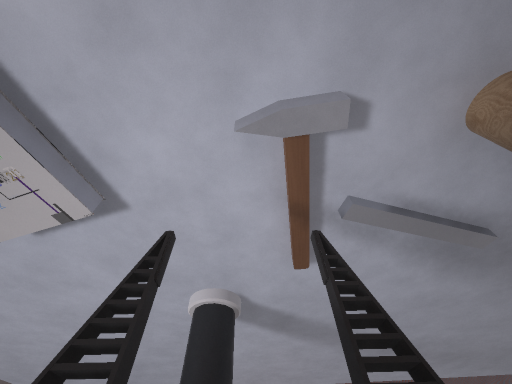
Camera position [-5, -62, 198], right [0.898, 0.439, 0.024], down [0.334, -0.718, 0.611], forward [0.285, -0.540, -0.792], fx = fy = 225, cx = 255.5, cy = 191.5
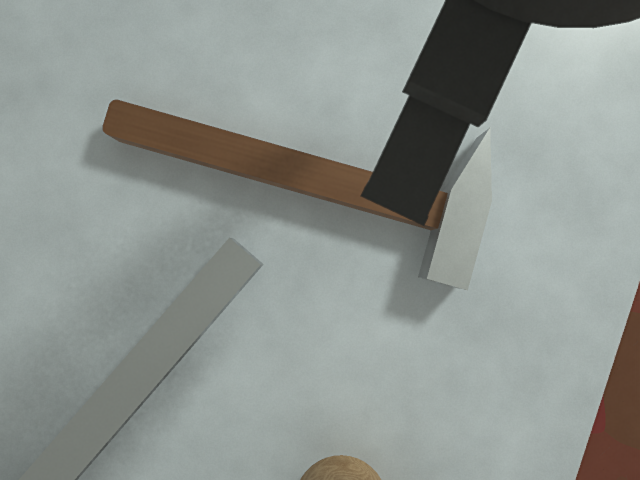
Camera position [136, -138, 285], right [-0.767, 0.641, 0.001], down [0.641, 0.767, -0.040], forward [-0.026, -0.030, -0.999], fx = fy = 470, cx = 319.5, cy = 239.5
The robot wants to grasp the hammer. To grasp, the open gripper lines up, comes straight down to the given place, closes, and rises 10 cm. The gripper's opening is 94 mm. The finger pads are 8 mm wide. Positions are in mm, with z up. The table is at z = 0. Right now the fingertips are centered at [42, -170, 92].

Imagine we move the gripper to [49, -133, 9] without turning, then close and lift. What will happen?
It's held firmly, and lifts cleanly.

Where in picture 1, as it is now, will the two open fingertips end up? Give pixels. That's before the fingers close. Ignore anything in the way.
[217, 140] and [321, 141]

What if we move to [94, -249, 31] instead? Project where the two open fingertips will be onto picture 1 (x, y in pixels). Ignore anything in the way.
[217, 248] and [298, 248]

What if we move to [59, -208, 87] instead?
[186, 263] and [301, 262]
